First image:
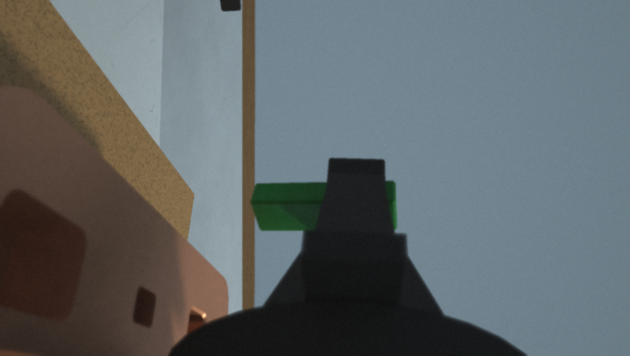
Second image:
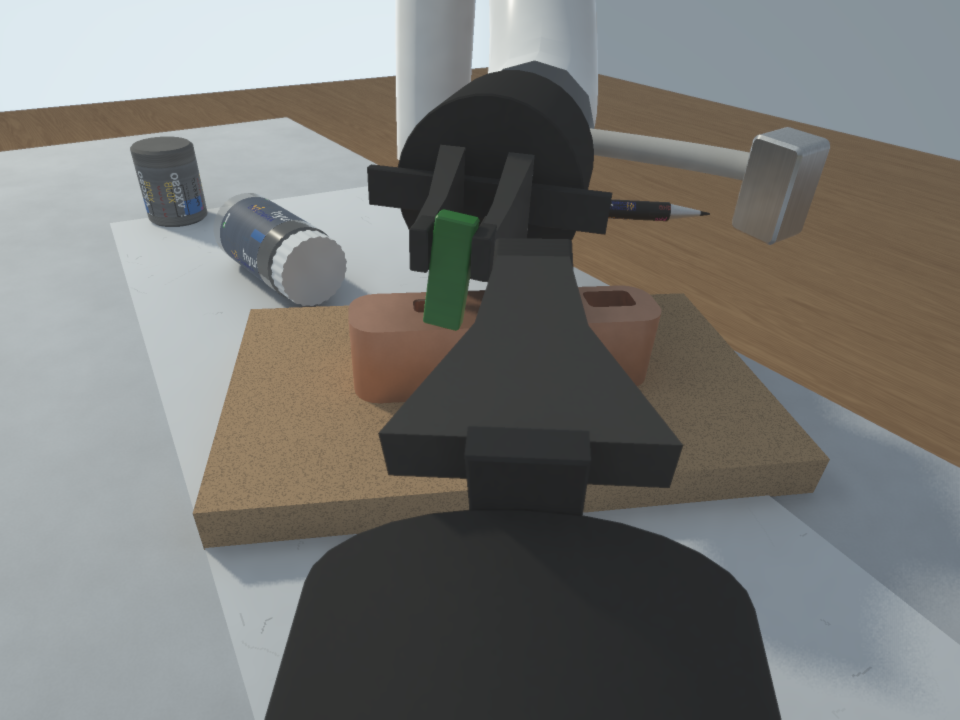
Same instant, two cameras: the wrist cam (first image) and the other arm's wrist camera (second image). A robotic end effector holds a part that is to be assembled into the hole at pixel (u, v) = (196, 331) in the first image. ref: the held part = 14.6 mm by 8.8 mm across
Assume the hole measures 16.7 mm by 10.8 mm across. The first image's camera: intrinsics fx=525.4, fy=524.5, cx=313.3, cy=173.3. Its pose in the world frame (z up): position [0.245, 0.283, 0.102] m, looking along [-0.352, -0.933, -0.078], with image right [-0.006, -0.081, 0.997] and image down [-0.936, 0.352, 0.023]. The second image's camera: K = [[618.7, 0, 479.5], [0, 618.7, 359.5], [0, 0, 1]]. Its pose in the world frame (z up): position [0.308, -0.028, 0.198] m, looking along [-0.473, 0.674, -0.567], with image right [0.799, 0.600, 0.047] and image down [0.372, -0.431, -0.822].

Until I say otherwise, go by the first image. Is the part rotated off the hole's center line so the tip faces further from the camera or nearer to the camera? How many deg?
6° further
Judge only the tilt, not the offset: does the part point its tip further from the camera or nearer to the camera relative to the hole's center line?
Further
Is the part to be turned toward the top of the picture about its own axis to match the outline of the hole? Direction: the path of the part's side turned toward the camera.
No
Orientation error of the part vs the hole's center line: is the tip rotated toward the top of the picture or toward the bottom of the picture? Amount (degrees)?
1° down
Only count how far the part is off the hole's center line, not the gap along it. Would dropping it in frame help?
Yes
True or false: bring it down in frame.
True
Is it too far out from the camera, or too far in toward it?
Too far out from the camera, 8.7 mm.
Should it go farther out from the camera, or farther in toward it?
Farther in toward the camera, 8.7 mm.
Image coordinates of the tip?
[257, 207]
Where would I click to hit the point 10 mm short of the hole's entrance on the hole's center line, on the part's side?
[230, 332]
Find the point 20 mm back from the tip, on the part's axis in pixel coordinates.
[319, 206]
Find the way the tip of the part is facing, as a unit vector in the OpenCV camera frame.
[-0.98, 0.02, 0.18]
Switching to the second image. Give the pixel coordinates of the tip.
[442, 322]
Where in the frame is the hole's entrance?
[433, 305]
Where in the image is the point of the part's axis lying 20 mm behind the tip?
[449, 276]
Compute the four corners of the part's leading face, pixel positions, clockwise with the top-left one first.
[429, 314], [461, 322], [456, 331], [424, 322]
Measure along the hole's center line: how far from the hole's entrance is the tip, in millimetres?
14.1 mm
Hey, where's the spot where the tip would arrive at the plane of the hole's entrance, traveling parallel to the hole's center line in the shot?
[442, 352]
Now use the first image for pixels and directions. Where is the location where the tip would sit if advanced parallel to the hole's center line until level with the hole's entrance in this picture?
[213, 206]
